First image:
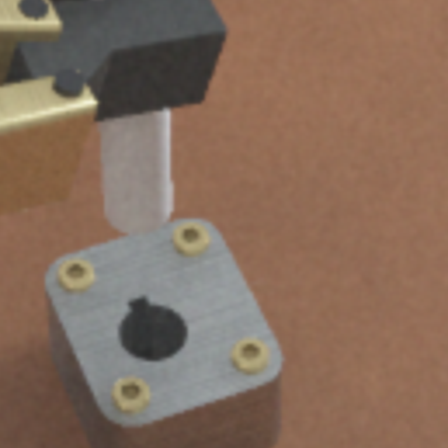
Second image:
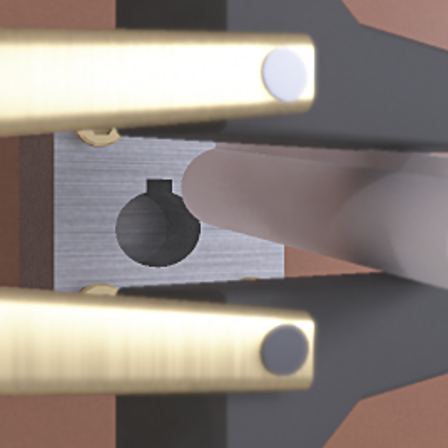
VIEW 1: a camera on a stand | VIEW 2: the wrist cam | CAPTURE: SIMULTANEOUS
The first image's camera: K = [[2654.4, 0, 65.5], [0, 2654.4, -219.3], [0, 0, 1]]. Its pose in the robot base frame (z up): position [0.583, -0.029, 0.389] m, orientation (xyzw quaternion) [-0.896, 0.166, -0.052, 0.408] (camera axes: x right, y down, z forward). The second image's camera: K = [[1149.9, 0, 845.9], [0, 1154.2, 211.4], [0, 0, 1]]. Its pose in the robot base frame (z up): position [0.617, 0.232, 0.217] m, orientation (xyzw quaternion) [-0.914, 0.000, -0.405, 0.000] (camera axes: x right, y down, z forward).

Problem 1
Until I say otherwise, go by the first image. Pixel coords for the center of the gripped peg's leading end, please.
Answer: (137, 207)
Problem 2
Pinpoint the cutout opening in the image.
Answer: (152, 332)
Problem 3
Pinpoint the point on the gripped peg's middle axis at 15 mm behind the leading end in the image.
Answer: (135, 154)
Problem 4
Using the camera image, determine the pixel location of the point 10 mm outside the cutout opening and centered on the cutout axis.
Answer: (151, 296)
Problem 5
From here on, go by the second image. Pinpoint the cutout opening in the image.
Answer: (159, 229)
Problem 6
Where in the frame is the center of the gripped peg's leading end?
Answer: (224, 187)
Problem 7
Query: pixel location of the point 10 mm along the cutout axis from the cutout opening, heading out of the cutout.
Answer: (181, 229)
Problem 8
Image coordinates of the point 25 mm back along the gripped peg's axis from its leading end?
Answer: (293, 200)
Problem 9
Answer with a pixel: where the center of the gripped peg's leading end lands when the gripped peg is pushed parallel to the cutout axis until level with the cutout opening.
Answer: (161, 189)
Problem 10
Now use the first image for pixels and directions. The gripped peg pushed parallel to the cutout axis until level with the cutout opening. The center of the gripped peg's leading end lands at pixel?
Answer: (141, 305)
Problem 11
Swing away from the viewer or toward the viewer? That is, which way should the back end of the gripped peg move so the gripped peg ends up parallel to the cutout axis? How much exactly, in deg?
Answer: away, 5°
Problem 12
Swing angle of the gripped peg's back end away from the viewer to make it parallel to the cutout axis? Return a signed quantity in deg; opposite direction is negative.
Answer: 5
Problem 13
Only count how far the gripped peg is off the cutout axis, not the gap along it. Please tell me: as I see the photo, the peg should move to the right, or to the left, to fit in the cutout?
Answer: To the right
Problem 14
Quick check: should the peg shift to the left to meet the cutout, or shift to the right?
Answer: It should shift to the right.
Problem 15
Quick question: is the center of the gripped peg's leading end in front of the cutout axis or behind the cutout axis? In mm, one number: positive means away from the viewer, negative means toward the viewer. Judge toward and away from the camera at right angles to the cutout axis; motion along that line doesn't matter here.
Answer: 5.8
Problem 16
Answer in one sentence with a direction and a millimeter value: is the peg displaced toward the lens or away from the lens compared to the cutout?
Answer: It is displaced 5.8 mm away from the lens.
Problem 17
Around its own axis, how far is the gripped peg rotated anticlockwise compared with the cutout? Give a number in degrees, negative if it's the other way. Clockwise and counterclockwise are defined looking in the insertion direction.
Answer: 0
